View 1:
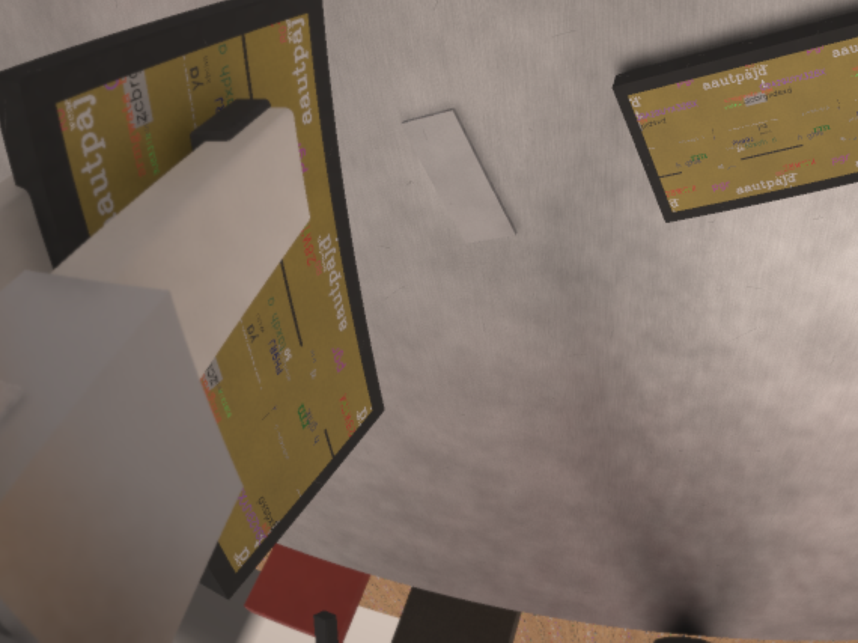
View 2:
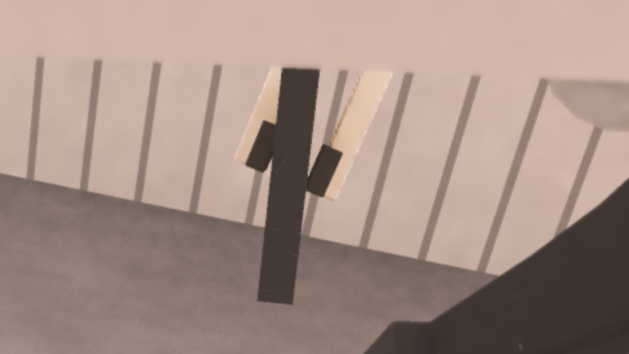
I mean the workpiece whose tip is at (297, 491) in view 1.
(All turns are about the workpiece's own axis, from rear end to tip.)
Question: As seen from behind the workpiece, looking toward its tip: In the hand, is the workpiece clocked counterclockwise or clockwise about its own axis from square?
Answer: Clockwise

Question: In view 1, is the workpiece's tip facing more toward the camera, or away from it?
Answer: Away

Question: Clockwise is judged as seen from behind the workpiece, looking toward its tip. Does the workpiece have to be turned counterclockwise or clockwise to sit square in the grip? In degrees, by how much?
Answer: 17° counterclockwise

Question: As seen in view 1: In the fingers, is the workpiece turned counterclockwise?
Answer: No
